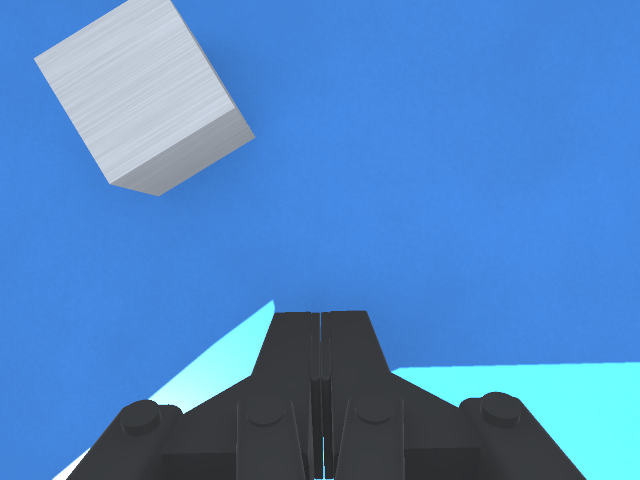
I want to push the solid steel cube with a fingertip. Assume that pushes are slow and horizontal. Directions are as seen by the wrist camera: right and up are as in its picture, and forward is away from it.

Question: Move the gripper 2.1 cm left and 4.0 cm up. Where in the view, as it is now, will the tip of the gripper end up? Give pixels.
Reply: (206, 134)

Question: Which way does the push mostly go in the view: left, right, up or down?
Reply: up

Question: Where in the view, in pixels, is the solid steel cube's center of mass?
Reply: (158, 102)

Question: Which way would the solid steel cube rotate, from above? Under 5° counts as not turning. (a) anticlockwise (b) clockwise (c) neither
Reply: a

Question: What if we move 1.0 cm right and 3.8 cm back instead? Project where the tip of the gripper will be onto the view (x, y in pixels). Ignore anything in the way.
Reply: (425, 448)

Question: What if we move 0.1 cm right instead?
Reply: (328, 358)
